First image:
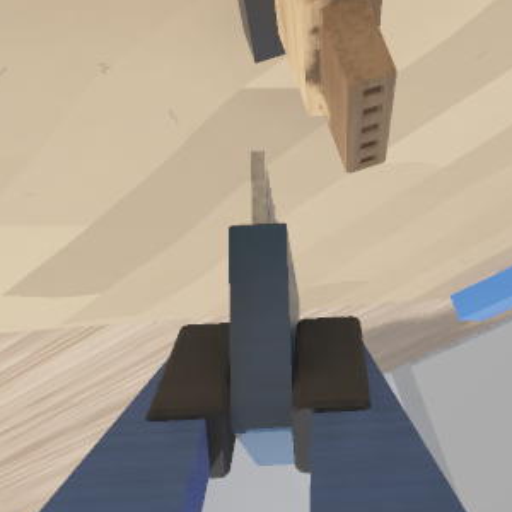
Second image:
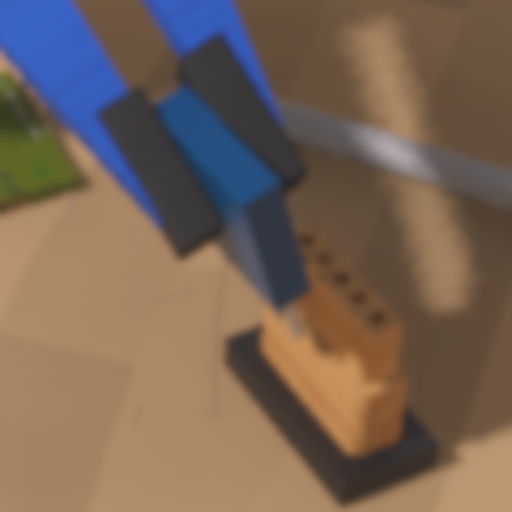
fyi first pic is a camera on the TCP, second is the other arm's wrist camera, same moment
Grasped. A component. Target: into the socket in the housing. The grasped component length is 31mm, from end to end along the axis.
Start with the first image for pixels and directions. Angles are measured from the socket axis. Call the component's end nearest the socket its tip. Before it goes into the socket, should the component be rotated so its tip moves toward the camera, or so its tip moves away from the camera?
It should be rotated so its tip moves toward the camera.
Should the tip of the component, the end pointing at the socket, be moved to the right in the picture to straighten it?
No
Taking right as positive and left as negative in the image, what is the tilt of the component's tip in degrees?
15.9°
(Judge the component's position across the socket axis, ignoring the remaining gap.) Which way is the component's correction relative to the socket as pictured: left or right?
Right
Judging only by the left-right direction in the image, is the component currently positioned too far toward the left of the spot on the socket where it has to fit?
Yes
